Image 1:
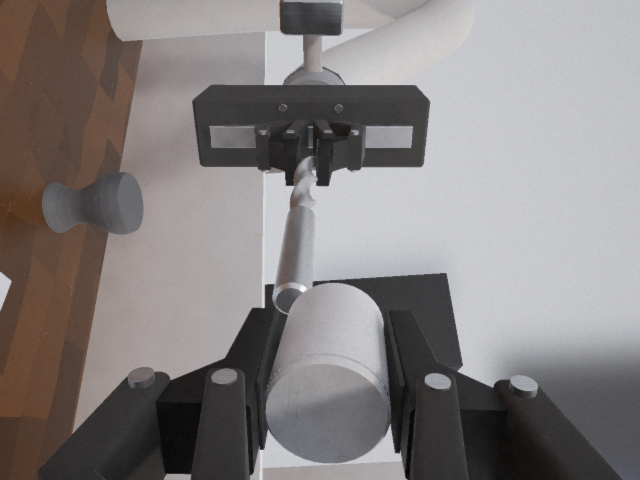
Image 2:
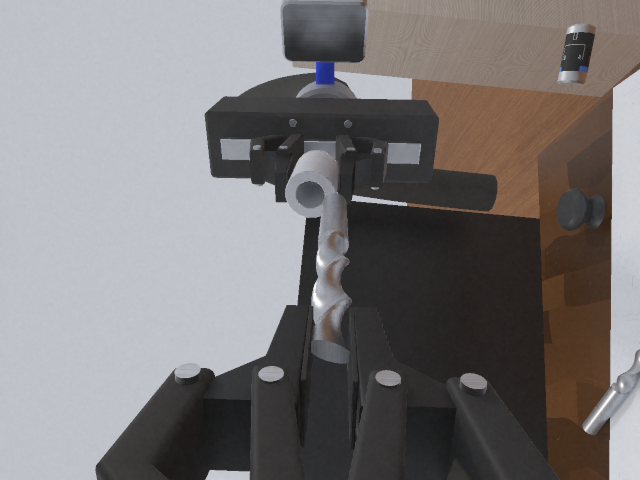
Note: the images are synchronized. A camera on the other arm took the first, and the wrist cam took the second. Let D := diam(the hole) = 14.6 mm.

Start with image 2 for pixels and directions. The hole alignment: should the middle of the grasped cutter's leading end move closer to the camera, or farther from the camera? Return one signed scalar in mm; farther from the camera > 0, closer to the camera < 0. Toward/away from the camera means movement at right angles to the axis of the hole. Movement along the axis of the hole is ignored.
3.8
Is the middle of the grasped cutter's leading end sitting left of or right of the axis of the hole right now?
right
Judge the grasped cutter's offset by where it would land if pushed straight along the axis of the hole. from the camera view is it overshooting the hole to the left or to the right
to the right
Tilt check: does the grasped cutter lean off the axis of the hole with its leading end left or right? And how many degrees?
left, 2.0°
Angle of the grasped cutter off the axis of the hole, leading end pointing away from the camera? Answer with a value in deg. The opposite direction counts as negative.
8.8
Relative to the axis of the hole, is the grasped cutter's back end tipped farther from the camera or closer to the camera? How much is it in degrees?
closer, 8.8°
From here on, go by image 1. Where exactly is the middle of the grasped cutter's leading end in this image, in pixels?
x=291, y=301
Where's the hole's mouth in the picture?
x=335, y=326
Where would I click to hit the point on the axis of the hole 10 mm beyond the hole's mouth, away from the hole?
x=336, y=308
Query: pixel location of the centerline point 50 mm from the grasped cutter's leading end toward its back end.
x=300, y=224
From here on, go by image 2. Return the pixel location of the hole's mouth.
x=310, y=195
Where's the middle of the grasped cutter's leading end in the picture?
x=334, y=203
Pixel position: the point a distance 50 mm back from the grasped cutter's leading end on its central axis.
x=333, y=239
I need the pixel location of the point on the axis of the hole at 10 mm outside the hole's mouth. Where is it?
x=307, y=203
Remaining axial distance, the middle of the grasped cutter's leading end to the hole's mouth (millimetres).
11.4 mm
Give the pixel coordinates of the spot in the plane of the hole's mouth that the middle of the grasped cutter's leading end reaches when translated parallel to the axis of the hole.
x=336, y=194
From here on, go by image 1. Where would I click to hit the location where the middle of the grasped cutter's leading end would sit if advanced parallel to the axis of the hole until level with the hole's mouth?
x=285, y=320
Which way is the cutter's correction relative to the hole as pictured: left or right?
Right
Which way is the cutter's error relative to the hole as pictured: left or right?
Left
